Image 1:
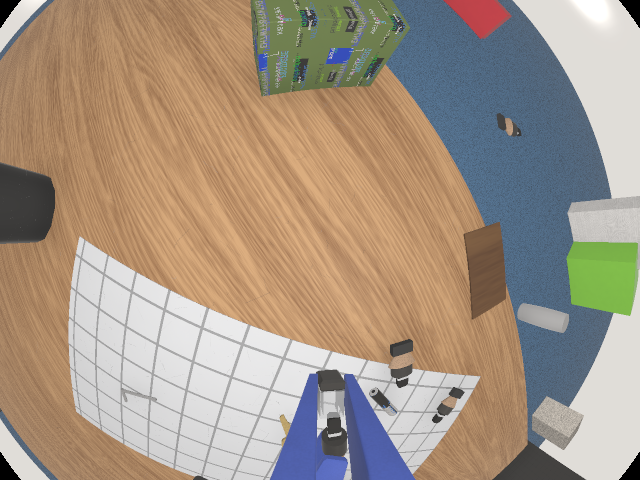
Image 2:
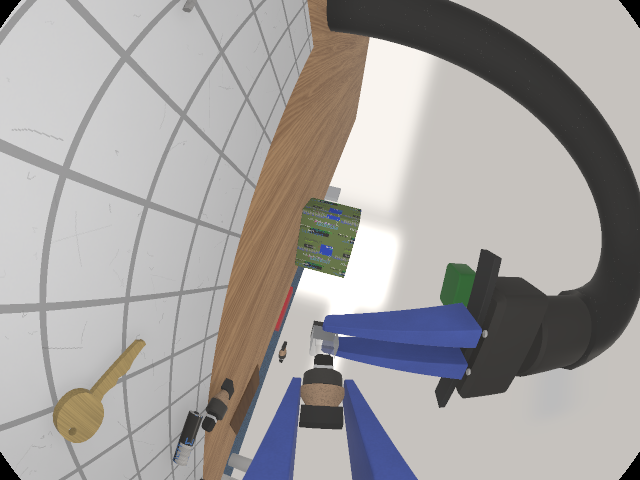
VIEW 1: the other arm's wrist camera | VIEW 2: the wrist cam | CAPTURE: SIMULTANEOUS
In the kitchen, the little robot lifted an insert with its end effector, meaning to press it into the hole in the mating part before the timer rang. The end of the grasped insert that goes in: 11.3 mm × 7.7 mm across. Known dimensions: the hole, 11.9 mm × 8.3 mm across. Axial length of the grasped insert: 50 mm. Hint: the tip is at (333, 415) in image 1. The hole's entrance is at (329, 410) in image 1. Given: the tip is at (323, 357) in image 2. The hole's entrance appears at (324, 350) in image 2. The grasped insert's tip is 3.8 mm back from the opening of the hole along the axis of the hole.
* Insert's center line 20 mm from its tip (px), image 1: (334, 439)
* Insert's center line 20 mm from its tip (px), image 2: (322, 381)
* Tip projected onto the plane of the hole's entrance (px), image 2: (323, 353)
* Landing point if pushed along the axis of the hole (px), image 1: (333, 410)

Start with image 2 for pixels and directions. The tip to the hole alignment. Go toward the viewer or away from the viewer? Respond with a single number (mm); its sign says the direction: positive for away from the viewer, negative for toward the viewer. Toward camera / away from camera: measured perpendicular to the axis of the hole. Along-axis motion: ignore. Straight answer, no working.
-3

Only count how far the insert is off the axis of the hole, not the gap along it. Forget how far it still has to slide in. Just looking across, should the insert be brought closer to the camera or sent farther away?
closer

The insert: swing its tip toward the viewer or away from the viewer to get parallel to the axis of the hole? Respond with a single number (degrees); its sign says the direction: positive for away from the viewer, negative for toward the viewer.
2.3
